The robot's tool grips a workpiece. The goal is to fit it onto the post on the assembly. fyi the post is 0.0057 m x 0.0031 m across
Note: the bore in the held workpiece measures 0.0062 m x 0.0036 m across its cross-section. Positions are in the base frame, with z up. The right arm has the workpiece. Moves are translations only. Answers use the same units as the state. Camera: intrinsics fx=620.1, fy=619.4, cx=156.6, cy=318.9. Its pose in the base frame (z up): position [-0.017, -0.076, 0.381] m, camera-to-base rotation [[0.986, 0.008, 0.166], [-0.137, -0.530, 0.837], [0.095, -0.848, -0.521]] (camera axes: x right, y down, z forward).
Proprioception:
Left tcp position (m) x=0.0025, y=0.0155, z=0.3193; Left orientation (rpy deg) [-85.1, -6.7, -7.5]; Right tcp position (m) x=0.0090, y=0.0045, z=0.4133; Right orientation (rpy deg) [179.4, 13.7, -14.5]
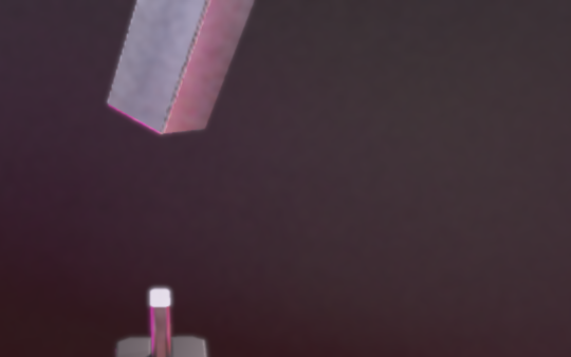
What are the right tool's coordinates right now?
x=0.0090, y=0.0045, z=0.4133
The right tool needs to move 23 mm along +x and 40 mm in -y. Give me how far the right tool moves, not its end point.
x=0.0230, y=-0.0400, z=0.0000
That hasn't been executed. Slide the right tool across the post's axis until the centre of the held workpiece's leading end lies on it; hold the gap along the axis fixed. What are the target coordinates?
x=0.0091, y=0.0064, z=0.4133
